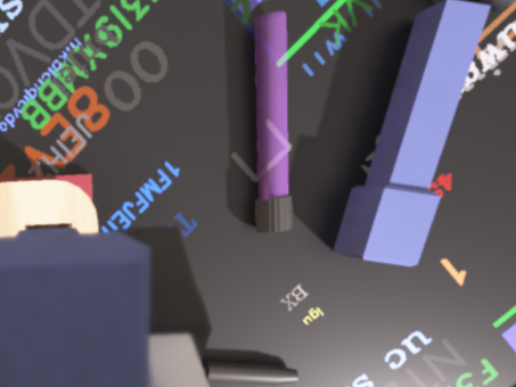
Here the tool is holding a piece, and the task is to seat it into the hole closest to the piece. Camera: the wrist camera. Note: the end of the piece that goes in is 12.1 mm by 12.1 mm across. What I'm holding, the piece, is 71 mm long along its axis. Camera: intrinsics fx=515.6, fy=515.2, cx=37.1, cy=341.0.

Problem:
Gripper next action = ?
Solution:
It's lined up and straight, so push it straight in.
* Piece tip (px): [48, 256]
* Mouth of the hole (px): [48, 249]
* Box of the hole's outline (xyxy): [22, 222, 73, 274]
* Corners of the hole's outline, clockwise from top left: [22, 225], [72, 222], [73, 272], [25, 274]
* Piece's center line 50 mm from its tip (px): [50, 302]
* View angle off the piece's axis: 7°
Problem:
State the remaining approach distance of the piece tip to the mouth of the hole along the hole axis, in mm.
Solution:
Unclear from nearly end-on: probably 13 to 28 mm. A side view would settle it.
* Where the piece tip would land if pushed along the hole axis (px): [48, 249]
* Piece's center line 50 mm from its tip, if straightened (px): [50, 302]
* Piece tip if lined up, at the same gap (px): [48, 256]
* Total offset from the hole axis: 0.0 mm
